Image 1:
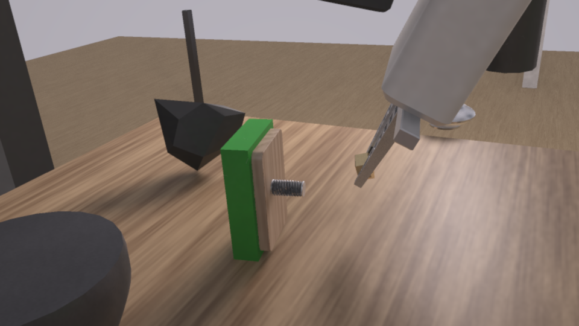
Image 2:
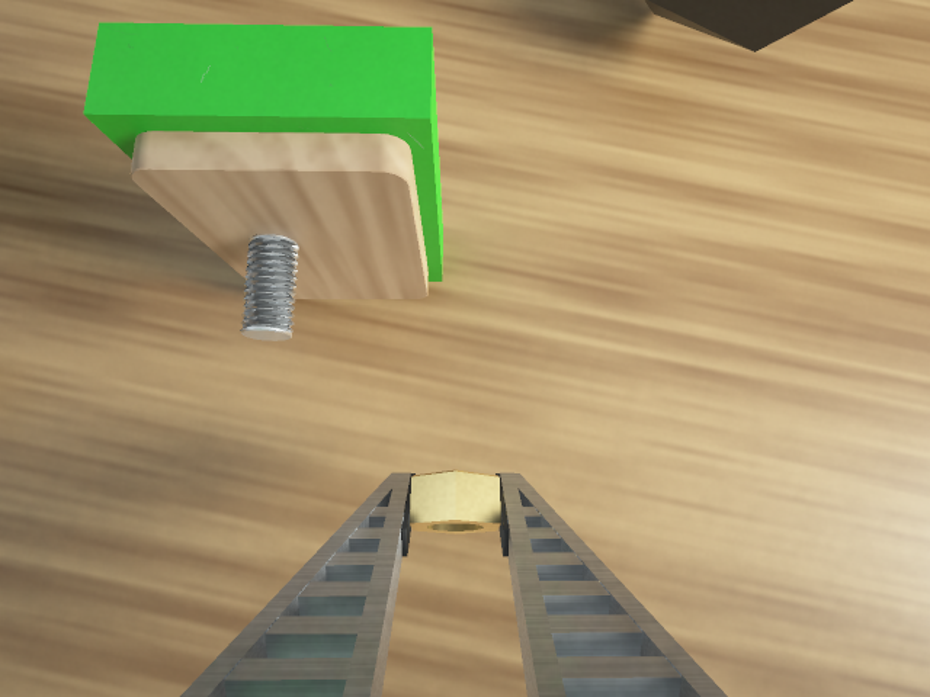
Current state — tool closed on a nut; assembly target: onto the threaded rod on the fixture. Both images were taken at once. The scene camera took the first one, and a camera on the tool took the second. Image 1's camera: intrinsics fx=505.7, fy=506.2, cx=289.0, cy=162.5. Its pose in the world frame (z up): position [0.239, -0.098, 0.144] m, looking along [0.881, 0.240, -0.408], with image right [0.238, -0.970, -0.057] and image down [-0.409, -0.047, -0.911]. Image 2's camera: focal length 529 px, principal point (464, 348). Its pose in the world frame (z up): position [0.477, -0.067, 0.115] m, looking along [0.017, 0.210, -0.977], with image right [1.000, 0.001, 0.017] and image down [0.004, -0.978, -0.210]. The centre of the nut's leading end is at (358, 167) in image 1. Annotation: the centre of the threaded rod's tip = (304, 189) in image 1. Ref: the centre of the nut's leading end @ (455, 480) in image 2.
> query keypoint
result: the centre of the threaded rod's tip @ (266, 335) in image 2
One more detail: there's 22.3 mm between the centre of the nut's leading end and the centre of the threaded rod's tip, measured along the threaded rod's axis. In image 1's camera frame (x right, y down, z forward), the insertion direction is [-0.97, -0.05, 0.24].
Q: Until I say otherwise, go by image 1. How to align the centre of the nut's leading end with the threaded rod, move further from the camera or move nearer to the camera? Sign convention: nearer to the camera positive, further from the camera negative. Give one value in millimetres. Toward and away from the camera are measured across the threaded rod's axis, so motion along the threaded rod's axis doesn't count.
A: 27.4

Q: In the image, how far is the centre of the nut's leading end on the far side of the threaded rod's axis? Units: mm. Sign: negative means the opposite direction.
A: 27.4

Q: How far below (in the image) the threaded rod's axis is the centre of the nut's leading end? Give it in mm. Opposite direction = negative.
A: -12.1

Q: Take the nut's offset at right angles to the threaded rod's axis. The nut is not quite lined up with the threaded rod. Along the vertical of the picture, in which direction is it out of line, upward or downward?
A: Upward

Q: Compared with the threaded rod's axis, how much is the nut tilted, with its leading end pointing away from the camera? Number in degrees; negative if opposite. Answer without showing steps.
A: 7

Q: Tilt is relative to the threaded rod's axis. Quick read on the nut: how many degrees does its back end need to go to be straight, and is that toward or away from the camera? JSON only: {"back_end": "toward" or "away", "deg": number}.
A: {"back_end": "away", "deg": 7}

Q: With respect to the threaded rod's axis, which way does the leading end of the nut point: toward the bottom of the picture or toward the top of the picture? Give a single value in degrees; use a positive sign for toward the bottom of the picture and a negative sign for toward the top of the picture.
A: 13

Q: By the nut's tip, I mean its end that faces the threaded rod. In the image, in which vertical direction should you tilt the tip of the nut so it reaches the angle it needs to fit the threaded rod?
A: Up

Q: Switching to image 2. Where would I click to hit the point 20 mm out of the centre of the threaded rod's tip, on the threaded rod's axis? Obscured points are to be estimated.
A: (256, 465)

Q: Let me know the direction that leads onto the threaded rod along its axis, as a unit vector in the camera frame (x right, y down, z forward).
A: [0.00, -0.98, 0.21]

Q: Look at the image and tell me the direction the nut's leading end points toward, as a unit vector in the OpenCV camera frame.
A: [0.00, -0.90, 0.44]

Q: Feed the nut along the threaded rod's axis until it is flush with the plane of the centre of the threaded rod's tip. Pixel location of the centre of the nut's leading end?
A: (456, 338)

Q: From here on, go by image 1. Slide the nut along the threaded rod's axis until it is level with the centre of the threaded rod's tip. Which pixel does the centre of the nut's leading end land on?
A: (316, 165)

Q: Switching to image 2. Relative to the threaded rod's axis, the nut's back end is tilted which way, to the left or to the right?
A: Left

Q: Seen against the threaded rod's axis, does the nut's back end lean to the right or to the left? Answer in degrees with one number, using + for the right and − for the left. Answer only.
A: -3
